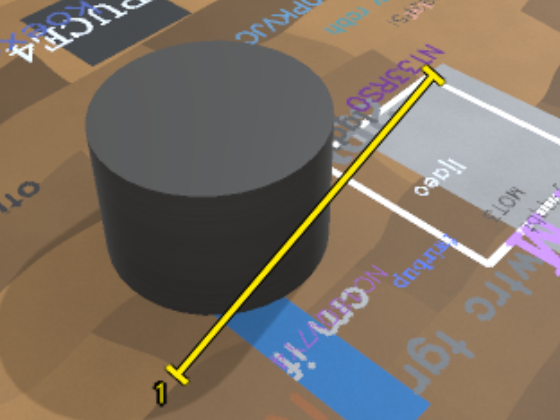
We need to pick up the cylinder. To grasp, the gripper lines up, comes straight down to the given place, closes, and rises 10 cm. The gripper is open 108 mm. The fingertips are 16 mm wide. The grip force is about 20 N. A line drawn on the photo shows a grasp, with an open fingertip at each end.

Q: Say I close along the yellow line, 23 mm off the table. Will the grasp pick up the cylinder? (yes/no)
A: no
